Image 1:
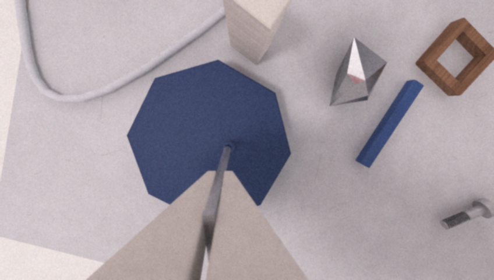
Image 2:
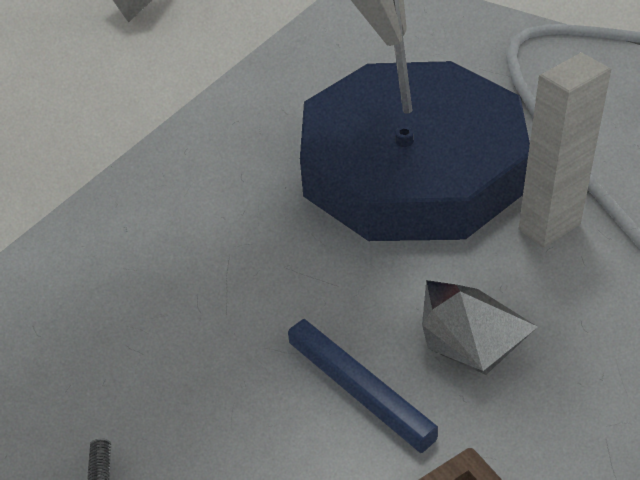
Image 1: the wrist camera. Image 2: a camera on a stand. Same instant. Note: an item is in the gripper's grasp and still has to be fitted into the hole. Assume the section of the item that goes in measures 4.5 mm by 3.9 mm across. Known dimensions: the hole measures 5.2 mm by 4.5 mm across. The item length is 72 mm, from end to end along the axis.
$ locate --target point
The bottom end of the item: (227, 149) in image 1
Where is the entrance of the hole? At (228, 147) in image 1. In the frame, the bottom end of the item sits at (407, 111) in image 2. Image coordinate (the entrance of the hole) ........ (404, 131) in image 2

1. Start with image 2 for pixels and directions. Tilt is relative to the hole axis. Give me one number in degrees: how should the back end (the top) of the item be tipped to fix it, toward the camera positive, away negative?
+3°
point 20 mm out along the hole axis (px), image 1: (226, 154)
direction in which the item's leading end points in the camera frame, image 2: [0.17, 0.74, 0.65]
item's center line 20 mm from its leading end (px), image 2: (402, 73)
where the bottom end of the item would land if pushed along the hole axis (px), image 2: (407, 132)
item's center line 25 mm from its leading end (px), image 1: (223, 164)
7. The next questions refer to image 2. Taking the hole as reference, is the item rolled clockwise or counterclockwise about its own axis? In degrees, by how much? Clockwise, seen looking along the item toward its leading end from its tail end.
Unclear from this view: probably between 13° clockwise and 23° counterclockwise. I'd look again from closer, or from another side.
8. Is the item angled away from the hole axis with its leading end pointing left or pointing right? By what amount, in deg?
right, 7°
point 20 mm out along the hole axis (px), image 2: (404, 96)
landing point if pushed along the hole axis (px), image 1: (228, 145)
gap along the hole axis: 1.2 cm
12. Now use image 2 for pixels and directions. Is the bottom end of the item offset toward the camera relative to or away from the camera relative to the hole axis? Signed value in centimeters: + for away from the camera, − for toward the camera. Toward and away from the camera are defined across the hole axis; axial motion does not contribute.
0.0
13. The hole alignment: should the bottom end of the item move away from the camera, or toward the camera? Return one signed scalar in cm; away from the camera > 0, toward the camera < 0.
0.0
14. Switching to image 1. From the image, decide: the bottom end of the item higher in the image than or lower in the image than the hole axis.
higher
